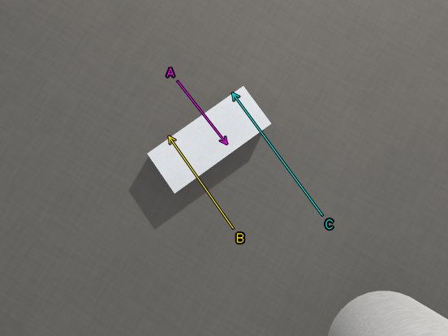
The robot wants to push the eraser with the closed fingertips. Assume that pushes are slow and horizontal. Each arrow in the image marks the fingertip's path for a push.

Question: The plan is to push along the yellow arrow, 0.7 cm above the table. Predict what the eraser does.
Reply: It slides, and turns clockwise by about 45° (seen from above).

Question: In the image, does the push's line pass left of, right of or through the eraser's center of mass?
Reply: Left of it

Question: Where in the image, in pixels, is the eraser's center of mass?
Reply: (208, 139)

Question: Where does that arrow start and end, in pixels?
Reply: From (233, 228) to (168, 136)
